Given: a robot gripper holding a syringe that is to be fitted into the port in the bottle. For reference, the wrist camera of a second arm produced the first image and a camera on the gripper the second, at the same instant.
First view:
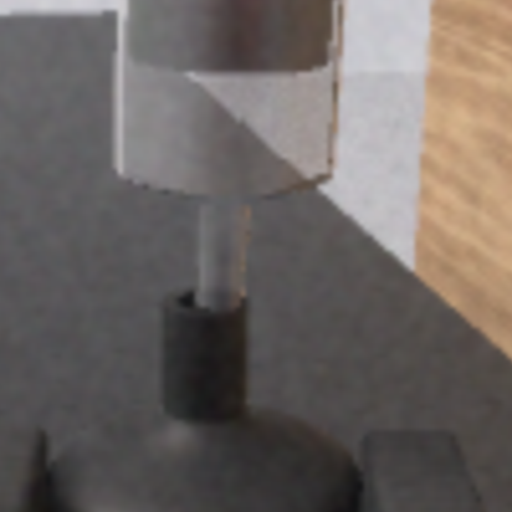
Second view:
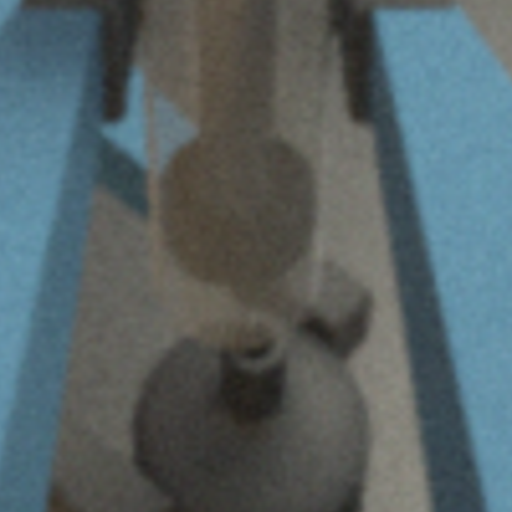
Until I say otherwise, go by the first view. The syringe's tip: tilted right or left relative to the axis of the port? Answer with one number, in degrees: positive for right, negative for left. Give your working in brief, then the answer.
Tip at (219, 303)
20 mm back along its center line: (227, 97)
If it were straight, that would be at (221, 97)
The difference has a component of 5.5 px right
At about 10.89 px/mm, that's 5.5 / 10.89 = 0.5 mm
Its top leans asin(0.5 / 20) = 1° that way, so its tip points left
Answer: -1

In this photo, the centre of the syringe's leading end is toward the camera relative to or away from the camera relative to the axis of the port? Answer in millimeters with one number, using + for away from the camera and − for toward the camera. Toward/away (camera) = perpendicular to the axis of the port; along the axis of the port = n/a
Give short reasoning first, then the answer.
The first view: tip at (219, 303), port at (205, 300)
The second view: tip at (237, 337), port at (253, 339)
Let g be the gap along the axis, d the offset away from the first view's camera, and s the offset to the right in the first view
s ≈ 1.4 mm
In the first view it looks -0.2 mm out along the axis: 0.94 g + 0.33 d = -0.2
In the second view it looks -2.1 mm across the axis (right is positive): 0.77 d - 0.64 s = -2.1
Solving: g = 0.3 mm, d = -1.6 mm
Answer: -1.6

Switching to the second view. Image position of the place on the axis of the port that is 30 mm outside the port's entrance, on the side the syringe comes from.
(259, 183)

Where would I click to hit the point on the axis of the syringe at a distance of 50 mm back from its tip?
(236, 64)

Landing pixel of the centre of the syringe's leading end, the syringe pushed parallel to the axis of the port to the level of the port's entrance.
(237, 339)

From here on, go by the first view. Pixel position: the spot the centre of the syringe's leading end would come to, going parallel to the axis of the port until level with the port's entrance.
(219, 306)

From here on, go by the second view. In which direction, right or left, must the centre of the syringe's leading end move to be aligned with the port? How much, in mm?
Right, 2.1 mm

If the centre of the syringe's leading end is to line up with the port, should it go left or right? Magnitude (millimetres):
Right, 2.1 mm
